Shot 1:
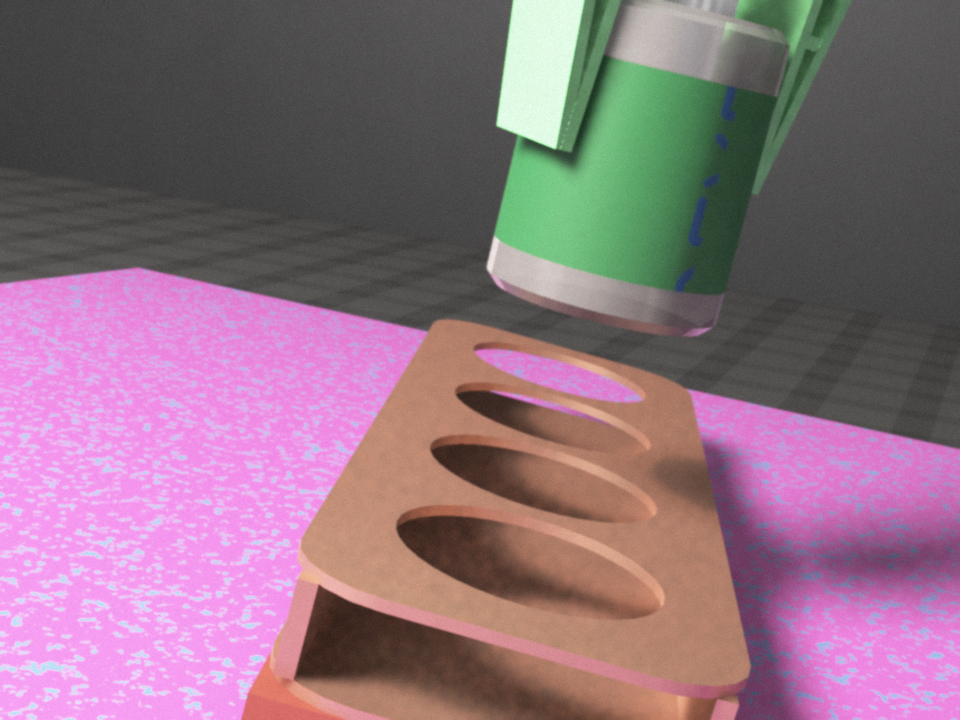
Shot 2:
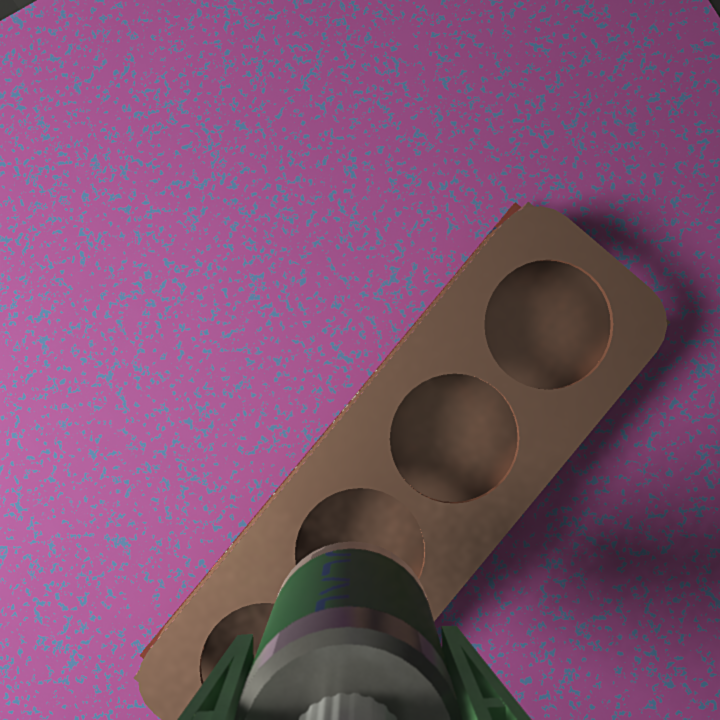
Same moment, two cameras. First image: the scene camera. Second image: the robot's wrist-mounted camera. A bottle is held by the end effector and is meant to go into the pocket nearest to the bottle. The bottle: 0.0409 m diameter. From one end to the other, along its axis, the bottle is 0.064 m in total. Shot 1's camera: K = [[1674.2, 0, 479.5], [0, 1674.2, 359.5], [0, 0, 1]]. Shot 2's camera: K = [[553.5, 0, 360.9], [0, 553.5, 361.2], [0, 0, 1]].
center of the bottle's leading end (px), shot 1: (598, 305)
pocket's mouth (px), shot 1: (543, 476)
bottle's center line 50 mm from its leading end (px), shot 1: (671, 19)
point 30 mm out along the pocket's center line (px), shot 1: (588, 319)
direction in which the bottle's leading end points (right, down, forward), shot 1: [-0.23, 0.95, 0.20]
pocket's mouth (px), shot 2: (360, 553)
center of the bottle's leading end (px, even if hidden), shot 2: (352, 616)
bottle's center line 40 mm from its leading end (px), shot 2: (349, 709)
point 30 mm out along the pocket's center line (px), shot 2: (362, 592)
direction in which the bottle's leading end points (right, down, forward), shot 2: [0.00, 0.01, 1.00]
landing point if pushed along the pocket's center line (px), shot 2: (351, 567)
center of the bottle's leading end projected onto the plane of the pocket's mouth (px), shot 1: (546, 485)
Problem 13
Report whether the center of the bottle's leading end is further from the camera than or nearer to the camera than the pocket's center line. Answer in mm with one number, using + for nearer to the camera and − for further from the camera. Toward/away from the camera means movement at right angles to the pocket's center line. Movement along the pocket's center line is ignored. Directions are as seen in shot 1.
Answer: 5
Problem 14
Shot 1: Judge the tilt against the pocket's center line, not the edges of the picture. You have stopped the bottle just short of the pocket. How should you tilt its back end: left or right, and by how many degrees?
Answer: Right, 2°
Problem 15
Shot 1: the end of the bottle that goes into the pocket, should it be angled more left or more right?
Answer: left
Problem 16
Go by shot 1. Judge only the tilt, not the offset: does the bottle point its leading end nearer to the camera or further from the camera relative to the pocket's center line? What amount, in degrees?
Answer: 0 degrees
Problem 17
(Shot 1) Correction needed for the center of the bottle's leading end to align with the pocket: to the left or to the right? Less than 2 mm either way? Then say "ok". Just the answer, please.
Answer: ok
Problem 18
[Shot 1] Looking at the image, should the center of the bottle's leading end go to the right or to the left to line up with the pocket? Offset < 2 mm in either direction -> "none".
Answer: none
